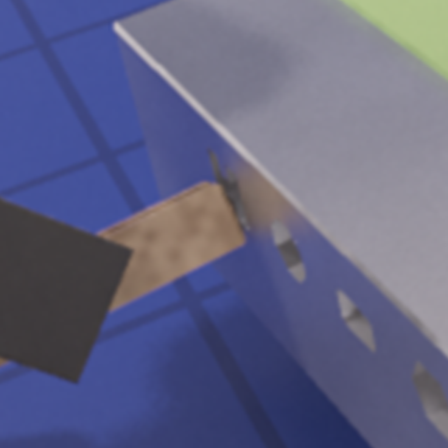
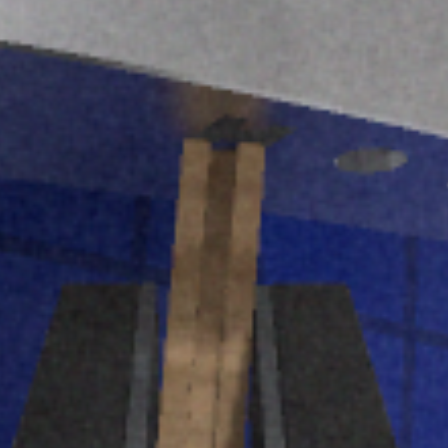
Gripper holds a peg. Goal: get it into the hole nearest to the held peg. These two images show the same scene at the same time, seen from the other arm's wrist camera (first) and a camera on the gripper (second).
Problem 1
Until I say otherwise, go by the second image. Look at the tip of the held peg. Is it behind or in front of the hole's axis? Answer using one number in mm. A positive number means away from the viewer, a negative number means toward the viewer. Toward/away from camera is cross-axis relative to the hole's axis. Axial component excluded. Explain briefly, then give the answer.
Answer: The second image: tip at (224, 151), hole at (240, 135)
The first image: tip at (228, 210), hole at (228, 188)
Let g be the gap along the axis, d the offset away from the second image's camera, and s the offset to the right in the second image
s ≈ -1.7 mm
In the second image it looks 1.6 mm out along the axis: 0.93 g + 0.36 d = 1.6
In the first image it looks 2.6 mm across the axis (down is positive): 1.0 d + 0.09 s = 2.6
Solving: g = 0.7 mm, d = 2.8 mm
So: 2.8
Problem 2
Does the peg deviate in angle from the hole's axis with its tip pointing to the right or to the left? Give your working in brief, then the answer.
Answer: Tip at (224, 151)
30 mm back along its center line: (201, 433)
If it were straight, that would be at (232, 433)
The difference has a component of 30.6 px to the left
At about 9.88 px/mm, that's 30.6 / 9.88 = 3.1 mm
Its tail end leans asin(3.1 / 30) = 6° that way, so its tip points to the right
So: Right
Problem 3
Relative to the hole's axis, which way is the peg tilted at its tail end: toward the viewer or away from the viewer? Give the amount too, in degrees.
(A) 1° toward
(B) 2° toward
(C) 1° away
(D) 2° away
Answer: D
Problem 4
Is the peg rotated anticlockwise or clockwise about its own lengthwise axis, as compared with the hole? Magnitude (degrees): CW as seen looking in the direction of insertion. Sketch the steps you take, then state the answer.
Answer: Across its tip, its midline runs from (190, 148) to (258, 154)
Matched to the hole, that would run from (194, 143) to (253, 158)
So it's rolled about 28° anticlockwise
So: 28° anticlockwise
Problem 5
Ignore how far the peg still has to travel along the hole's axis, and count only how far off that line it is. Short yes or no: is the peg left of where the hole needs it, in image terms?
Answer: Yes
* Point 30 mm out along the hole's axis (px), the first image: (4, 290)
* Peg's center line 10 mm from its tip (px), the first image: (156, 245)
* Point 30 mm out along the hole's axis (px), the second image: (249, 423)
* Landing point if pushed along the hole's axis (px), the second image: (224, 145)
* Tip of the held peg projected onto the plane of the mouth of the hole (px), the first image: (232, 208)
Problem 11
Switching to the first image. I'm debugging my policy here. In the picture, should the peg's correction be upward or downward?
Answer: Upward
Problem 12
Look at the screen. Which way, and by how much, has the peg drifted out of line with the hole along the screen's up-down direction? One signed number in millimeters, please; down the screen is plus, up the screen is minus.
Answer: +2.6 mm
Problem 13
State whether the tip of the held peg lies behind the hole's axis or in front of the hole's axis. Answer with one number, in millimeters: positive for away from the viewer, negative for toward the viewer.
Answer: 2.0
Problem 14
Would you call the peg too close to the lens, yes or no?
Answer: No
